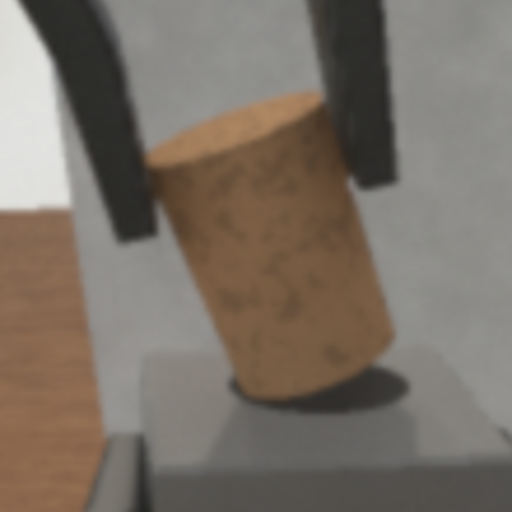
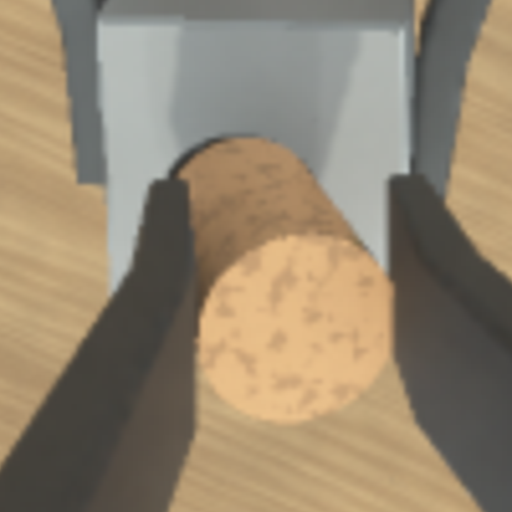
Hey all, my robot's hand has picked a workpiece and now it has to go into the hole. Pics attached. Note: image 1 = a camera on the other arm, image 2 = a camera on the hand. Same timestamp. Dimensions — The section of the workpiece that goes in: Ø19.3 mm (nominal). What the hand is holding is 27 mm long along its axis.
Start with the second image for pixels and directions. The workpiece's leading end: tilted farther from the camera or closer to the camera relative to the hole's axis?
farther
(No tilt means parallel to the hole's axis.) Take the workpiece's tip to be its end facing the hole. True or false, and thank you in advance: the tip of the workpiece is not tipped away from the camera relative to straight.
False
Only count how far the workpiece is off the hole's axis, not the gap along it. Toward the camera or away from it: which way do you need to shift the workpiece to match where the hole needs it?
Away
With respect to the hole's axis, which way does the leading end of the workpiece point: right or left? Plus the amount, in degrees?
left, 19 degrees
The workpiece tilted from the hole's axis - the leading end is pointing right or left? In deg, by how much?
left, 19 degrees
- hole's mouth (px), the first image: [318, 384]
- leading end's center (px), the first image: [318, 358]
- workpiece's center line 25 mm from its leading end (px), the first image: [239, 146]
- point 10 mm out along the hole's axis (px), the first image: [319, 295]
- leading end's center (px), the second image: [241, 210]
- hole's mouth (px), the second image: [242, 213]
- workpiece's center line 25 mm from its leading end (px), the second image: [293, 318]
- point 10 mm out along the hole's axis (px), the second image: [230, 255]
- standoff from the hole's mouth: 3.6 mm
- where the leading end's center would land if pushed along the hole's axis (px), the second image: [245, 195]
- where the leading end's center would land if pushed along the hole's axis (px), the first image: [317, 390]
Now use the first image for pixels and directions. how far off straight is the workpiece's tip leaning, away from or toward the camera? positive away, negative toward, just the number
+4°
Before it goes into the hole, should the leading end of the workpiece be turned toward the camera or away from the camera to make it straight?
toward
